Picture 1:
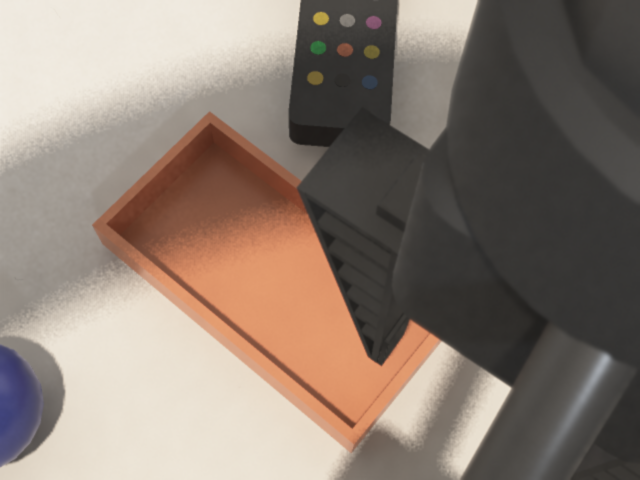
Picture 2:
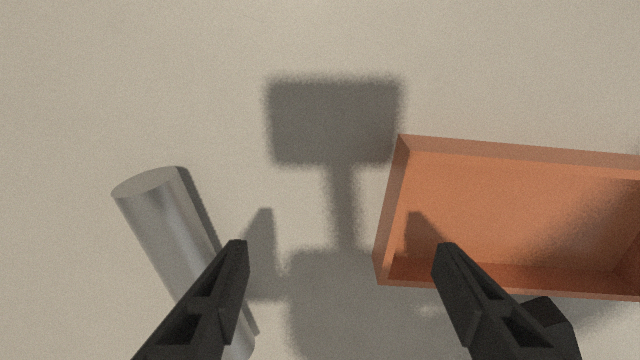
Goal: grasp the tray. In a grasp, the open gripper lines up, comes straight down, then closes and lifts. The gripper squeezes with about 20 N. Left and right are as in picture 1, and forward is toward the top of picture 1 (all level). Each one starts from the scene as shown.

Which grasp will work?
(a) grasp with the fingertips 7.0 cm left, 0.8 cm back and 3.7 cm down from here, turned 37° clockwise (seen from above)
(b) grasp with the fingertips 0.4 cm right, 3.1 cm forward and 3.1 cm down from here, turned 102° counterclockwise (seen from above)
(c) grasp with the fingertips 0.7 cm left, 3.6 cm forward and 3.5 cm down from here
(c)

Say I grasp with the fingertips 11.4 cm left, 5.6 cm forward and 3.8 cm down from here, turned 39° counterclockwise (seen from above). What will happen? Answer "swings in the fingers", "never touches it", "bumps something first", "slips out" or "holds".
holds

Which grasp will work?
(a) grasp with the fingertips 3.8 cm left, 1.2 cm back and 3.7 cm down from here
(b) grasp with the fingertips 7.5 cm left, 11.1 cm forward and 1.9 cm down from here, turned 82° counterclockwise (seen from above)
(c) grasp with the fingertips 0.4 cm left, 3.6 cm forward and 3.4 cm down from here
(c)

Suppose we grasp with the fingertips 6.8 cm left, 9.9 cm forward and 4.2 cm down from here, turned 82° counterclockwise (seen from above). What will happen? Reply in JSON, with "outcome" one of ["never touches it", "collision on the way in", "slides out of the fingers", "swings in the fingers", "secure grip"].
{"outcome": "collision on the way in"}

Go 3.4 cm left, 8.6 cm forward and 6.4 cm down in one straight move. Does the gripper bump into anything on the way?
Yes

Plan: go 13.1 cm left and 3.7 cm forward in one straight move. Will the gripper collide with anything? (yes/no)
no

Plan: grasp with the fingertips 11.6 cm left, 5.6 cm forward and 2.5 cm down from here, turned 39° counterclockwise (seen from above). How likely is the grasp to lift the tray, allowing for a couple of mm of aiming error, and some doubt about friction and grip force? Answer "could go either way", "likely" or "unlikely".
could go either way
